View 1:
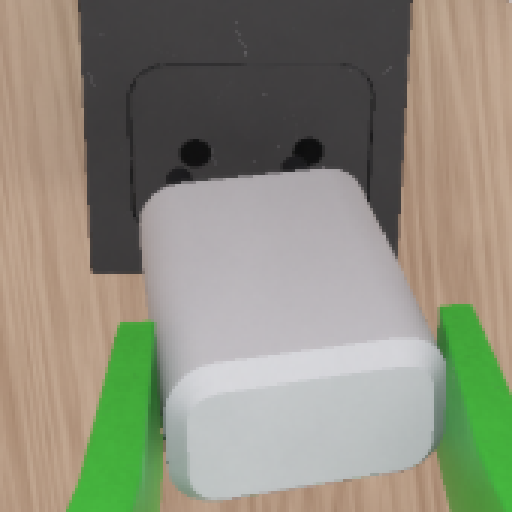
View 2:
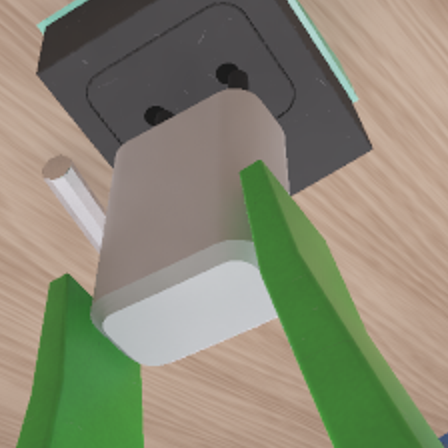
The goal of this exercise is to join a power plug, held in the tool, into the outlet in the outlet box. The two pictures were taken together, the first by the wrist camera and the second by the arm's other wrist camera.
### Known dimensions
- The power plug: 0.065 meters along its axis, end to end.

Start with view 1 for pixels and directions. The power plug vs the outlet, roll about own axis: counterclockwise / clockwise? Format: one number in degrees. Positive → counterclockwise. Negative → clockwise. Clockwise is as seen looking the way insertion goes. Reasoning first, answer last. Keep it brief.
Across its tip, its midline runs from (165,179) to (305,164)
Matched to the outlet, that would run from (165,177) to (305,166)
So it's rolled about 2° counterclockwise
Final answer: 2
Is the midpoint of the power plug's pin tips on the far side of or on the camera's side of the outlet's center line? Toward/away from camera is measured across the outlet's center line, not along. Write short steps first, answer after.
View 1: tip at (236,171), outlet at (252,152)
View 2: tip at (201,97), outlet at (191,95)
Let g be the gap along the axis, d the offset away from view 1's camera, and s the offset to the right in view 1
s ≈ -2.7 mm
In view 1 it looks 3.0 mm out along the axis: 0.47 g + 0.88 d + 0.01 s = 3.0
In view 2 it looks 0.8 mm out along the axis: 0.47 g - 0.78 d + 0.41 s = 0.8
Solving: g = 5.2 mm, d = 0.7 mm
Final answer: Far side
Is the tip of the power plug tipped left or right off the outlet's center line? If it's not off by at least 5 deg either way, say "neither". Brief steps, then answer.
Tip at (236,171)
50 mm back along its center line: (290,354)
If it were straight, that would be at (239,365)
The difference has a component of 50.6 px right
At about 7.92 px/mm, that's 50.6 / 7.92 = 6.4 mm
Its tail end leans asin(6.4 / 50) = 7° that way, so its tip points left
Final answer: Left
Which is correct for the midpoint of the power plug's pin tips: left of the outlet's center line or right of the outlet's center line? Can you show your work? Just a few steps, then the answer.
Tip at (236,171), outlet at (252,152)
Gap along the axis ≈ 5.1 mm
Pushed straight in, it lands at (236,156)
Its miss has a component of 16.2 px left
Scale that way ≈ 5.98 px/mm
Offset = 16.2 / 5.98 = 2.7 mm
Final answer: Left
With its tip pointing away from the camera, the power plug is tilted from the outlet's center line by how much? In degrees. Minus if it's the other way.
1
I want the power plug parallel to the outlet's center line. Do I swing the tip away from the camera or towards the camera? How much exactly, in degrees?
Towards, 1 deg
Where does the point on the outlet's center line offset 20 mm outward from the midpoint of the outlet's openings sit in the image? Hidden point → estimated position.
(254,214)
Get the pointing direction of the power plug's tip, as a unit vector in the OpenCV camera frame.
[-0.23, -0.34, 0.91]
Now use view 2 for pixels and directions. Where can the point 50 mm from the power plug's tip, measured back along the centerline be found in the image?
(194,253)
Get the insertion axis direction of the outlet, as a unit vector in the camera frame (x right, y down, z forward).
[-0.10, -0.36, 0.93]
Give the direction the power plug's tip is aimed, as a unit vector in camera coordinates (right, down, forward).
[-0.01, -0.44, 0.90]
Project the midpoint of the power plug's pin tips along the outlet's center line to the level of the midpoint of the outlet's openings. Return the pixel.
(199,86)
